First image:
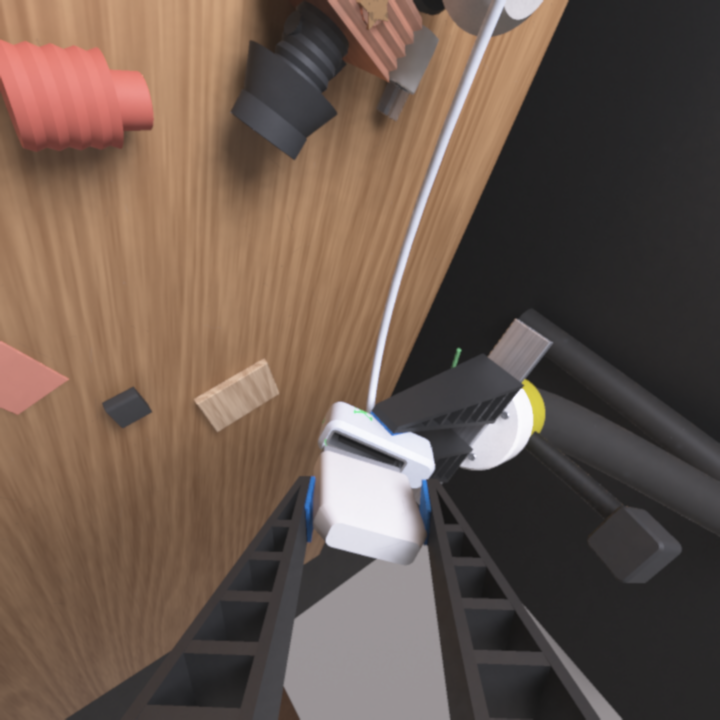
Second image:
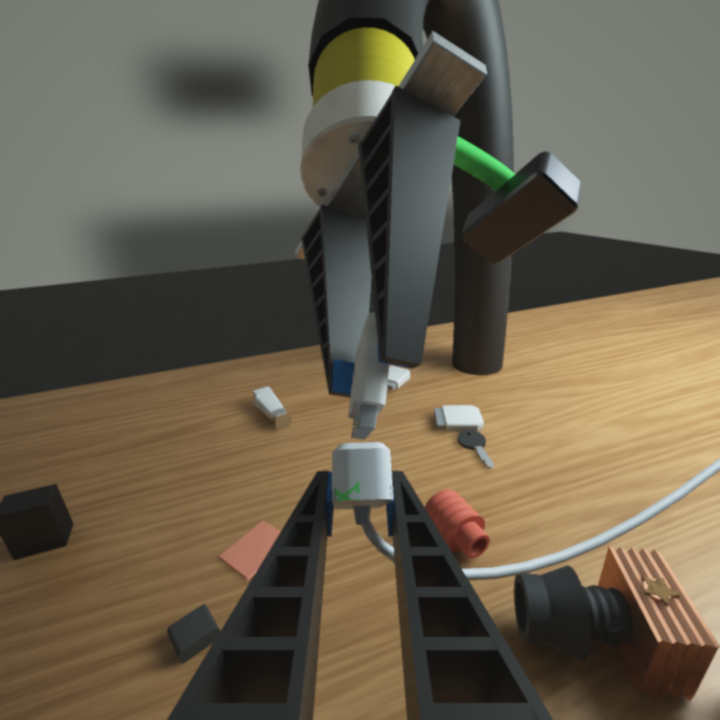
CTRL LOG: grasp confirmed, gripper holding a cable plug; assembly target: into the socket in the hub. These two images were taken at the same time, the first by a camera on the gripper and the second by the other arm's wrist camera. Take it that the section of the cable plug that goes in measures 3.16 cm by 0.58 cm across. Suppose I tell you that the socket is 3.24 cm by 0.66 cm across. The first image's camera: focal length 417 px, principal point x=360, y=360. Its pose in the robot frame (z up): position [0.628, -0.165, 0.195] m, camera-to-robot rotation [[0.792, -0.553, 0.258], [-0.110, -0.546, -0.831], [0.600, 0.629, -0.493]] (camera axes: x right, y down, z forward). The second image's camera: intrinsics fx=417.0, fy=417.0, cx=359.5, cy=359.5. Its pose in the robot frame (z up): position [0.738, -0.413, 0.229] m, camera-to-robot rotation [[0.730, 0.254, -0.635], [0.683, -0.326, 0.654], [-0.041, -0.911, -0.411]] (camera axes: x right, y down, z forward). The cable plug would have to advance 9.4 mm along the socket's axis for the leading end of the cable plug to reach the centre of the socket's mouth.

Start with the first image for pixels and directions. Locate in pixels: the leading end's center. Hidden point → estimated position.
x=359, y=462
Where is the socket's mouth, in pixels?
x=366, y=452
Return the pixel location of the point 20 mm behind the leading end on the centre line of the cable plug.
x=365, y=494
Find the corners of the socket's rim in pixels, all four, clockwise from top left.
x=334, y=431, x=405, y=462, x=397, y=473, x=327, y=443
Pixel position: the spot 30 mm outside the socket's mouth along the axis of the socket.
x=364, y=507
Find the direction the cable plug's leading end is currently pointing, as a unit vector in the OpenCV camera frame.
[-0.09, -0.32, 0.94]
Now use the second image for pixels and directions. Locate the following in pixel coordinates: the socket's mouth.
x=360, y=458
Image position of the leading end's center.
x=361, y=433
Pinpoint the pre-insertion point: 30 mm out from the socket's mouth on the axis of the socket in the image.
x=356, y=378
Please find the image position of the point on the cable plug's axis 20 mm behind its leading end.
x=368, y=382
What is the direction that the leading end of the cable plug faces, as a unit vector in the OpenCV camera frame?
[-0.13, 0.94, -0.31]
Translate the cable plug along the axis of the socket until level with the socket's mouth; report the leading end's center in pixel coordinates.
x=363, y=459
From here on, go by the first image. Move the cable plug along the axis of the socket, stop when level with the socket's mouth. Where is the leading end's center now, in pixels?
x=360, y=447
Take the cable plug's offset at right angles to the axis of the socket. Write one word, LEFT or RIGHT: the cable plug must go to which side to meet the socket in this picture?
RIGHT
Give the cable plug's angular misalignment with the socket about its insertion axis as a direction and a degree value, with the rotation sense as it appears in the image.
anticlockwise 4 deg
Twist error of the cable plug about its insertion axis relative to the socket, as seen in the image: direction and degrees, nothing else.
counterclockwise 4°
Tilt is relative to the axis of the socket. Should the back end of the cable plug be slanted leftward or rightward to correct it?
It should be slanted leftward.
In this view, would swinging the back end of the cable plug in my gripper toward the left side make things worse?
No
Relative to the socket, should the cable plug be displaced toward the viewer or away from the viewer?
Away from the viewer
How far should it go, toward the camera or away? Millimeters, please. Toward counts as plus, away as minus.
-2.5 mm
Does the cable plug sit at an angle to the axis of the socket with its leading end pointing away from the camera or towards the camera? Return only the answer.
away
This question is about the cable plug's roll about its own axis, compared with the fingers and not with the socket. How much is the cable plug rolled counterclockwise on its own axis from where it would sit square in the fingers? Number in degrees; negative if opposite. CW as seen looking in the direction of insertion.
-22
